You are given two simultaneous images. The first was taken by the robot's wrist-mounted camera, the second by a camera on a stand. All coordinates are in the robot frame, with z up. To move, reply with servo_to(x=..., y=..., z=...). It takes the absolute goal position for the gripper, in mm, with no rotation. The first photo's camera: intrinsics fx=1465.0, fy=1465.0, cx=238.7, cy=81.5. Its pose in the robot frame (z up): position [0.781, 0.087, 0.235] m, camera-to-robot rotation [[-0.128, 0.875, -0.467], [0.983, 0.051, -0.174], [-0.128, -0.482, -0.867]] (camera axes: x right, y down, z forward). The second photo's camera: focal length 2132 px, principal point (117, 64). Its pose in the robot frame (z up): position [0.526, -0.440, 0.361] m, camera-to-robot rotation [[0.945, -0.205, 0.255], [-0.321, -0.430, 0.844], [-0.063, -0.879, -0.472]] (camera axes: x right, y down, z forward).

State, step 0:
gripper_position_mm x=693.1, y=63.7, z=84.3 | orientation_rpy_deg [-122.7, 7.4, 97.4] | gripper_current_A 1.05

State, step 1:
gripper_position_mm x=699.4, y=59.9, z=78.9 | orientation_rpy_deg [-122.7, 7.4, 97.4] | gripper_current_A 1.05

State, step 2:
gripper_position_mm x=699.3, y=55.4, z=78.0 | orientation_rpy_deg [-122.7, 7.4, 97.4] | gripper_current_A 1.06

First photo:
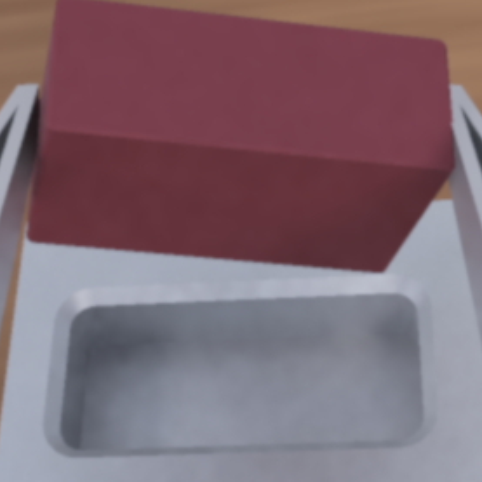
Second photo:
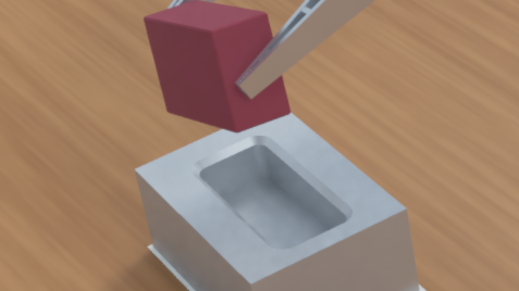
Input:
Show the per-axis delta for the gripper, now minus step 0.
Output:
x=6.2, y=-8.3, z=-6.3

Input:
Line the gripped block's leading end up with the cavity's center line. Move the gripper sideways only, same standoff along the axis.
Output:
servo_to(x=707.2, y=56.3, z=79.2)
